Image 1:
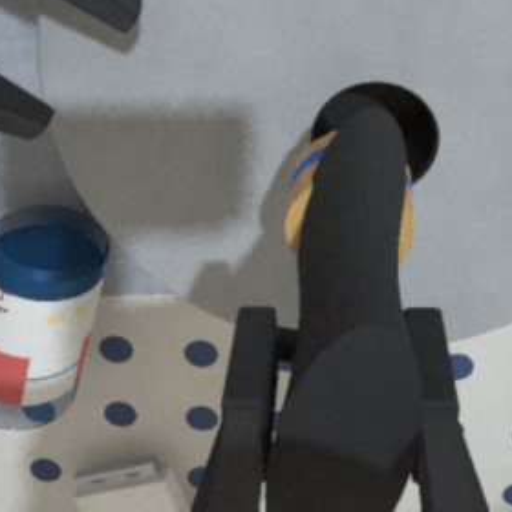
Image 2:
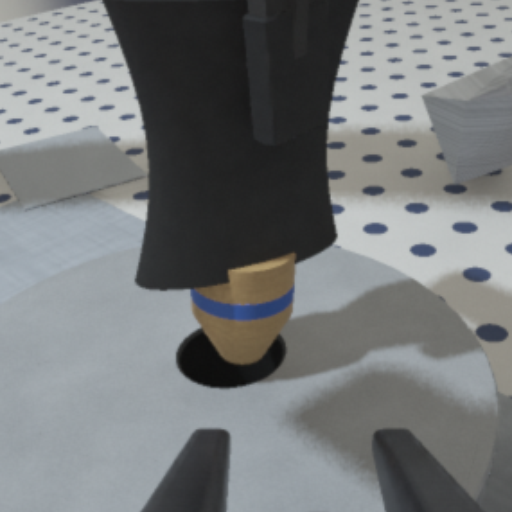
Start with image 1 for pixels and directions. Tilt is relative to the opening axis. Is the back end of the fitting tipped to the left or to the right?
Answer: left
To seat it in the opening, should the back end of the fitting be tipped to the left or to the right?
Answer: right
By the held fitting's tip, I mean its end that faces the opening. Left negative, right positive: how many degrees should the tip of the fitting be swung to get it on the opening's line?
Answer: -3°
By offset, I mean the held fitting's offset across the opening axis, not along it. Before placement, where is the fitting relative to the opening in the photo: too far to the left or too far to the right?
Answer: It's too far to the left.
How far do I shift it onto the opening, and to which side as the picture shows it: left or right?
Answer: 5.4 mm to the right
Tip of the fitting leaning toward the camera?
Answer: Yes
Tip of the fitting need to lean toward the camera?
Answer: No
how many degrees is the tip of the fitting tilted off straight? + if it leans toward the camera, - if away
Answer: +5°
